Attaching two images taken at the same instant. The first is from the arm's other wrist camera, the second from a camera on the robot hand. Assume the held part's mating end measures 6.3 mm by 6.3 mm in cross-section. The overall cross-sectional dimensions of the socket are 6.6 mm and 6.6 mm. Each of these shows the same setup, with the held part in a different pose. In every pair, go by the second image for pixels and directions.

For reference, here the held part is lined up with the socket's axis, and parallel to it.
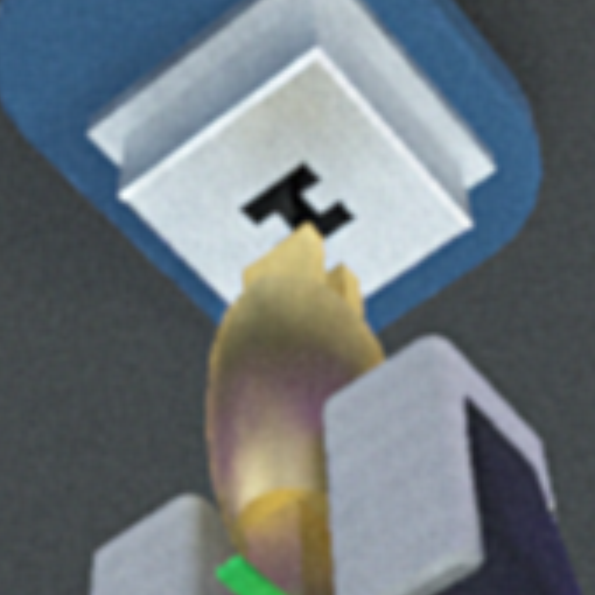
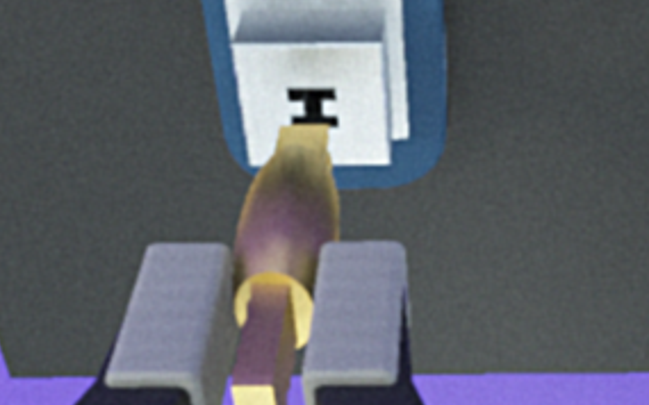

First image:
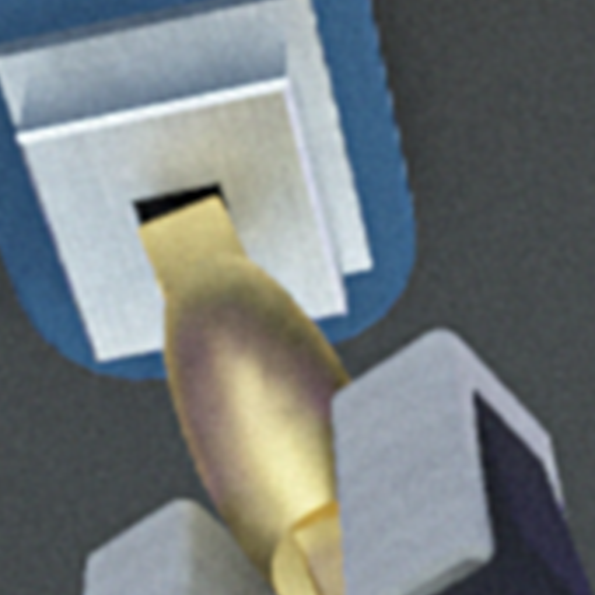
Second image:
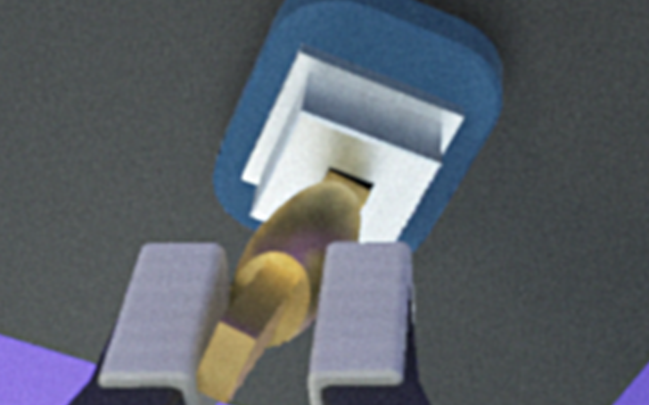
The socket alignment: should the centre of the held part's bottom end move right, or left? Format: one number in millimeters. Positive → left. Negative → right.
0.0
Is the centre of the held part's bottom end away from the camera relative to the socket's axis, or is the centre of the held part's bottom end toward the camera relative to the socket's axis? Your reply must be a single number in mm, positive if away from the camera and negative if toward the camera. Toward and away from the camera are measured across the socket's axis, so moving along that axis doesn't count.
0.0
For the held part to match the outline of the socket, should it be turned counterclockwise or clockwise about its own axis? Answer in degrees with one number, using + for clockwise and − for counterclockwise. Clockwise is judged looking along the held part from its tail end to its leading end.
+1
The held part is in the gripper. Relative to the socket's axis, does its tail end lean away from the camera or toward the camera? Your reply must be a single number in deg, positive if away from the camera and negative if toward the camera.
-18
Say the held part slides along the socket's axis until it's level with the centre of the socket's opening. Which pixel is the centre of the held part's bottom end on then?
[343, 192]

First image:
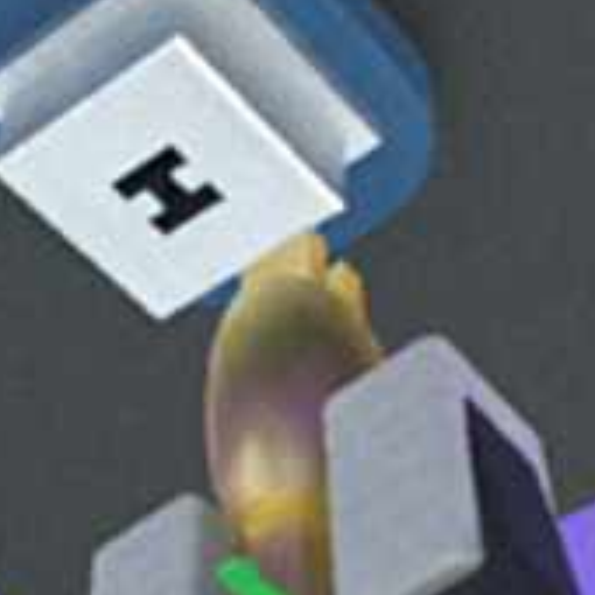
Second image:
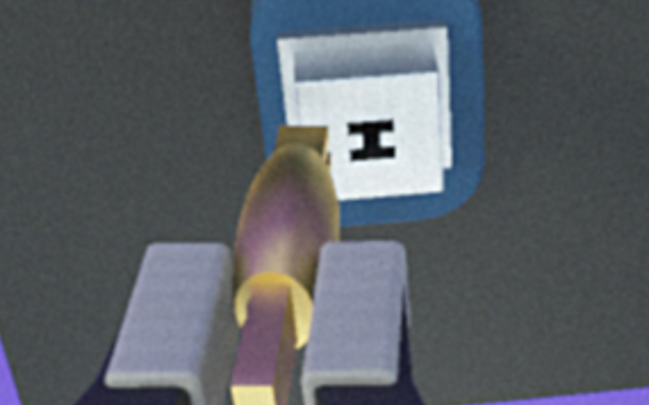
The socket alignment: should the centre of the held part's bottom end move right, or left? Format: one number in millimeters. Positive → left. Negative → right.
-8.7
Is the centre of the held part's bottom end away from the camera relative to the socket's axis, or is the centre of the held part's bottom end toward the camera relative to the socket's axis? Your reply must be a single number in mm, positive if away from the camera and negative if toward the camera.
-6.2
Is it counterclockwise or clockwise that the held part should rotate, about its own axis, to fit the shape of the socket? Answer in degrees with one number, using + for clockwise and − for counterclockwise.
0
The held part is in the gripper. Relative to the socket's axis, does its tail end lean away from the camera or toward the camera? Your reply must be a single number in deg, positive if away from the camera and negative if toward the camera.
+3
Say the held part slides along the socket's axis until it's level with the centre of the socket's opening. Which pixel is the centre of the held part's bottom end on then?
[305, 106]

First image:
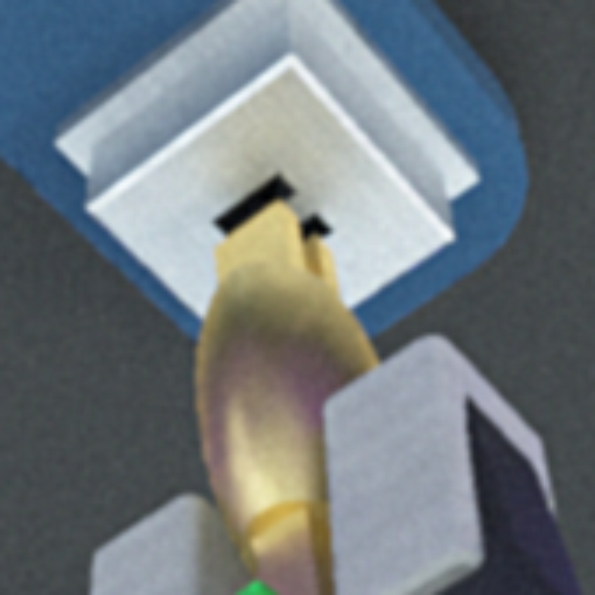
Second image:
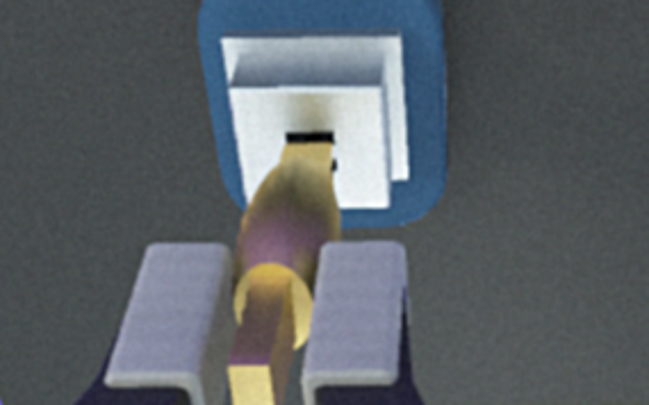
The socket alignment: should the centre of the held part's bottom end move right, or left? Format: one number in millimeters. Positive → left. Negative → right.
+0.1
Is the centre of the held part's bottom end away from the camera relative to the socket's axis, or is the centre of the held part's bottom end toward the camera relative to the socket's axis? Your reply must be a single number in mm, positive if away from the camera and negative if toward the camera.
-0.1
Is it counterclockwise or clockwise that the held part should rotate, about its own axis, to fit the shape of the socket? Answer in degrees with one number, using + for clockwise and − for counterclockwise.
0
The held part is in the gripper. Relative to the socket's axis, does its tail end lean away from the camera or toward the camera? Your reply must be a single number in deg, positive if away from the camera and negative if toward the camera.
-6
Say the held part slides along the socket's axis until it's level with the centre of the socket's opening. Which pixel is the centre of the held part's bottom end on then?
[312, 151]
